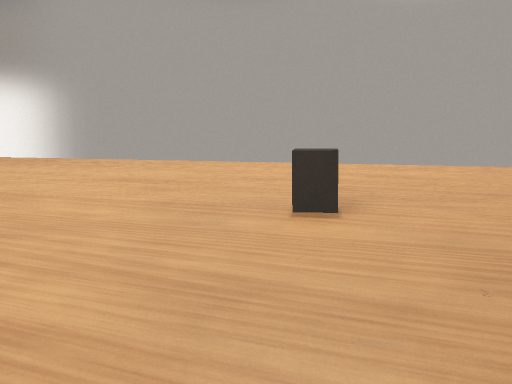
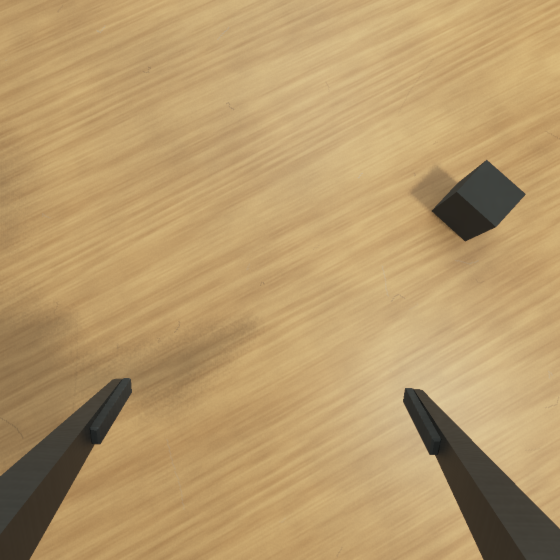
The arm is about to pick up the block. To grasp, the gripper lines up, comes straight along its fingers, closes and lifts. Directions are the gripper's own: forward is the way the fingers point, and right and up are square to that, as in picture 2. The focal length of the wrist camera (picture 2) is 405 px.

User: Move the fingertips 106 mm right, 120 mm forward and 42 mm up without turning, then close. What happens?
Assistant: It's held firmly, and lifts cleanly.

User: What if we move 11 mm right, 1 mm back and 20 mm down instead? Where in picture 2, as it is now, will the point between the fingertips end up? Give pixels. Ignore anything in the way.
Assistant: [300, 450]

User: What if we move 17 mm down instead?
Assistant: [266, 437]

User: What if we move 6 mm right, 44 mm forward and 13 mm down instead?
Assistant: [284, 358]

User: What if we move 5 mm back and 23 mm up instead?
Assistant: [271, 326]

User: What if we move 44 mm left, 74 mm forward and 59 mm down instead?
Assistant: [180, 406]

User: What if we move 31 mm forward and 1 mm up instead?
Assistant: [270, 339]

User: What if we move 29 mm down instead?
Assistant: [265, 469]

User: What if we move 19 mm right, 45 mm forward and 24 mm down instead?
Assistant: [314, 379]
